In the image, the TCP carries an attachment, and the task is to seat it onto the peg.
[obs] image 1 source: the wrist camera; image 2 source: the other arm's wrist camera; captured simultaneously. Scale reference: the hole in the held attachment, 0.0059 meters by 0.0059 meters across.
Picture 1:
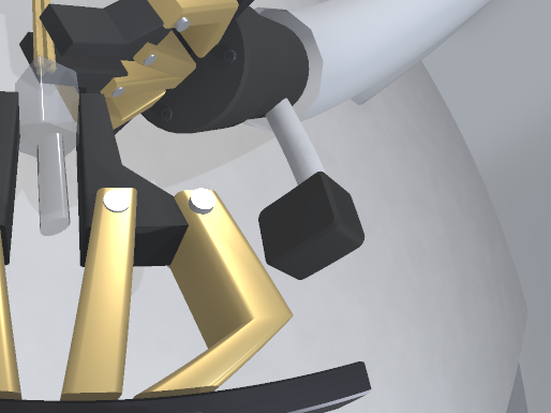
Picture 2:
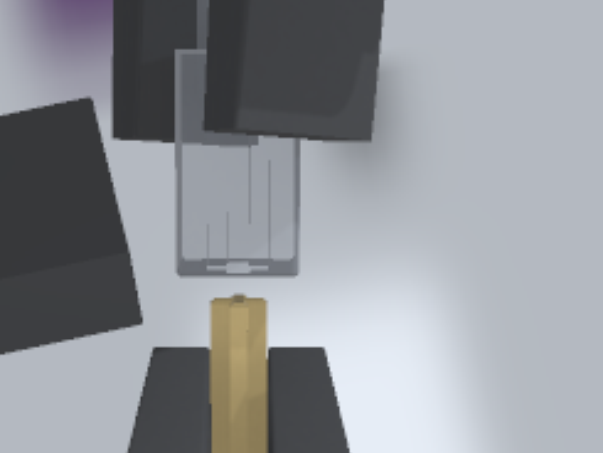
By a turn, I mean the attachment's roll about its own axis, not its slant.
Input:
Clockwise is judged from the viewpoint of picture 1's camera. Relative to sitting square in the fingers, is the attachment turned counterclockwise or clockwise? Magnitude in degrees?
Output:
Clockwise, 31.5°
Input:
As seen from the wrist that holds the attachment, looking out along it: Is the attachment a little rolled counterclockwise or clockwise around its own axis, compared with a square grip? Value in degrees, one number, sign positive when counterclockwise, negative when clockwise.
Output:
-31.5
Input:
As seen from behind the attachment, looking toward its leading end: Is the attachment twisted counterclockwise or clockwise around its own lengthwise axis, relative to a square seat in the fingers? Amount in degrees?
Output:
Clockwise, 31.5°
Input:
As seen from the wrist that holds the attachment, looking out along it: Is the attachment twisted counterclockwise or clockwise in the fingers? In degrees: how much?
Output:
Clockwise, 31.5°
